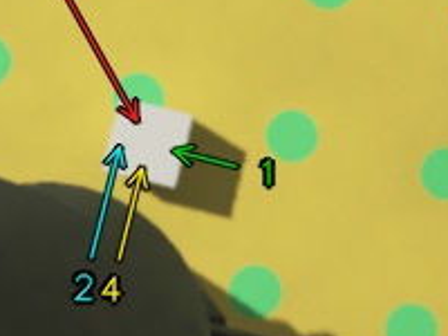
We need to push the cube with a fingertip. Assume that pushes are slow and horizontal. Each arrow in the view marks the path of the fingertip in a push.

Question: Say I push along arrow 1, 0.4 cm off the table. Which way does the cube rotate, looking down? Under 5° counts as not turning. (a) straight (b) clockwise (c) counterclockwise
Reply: a
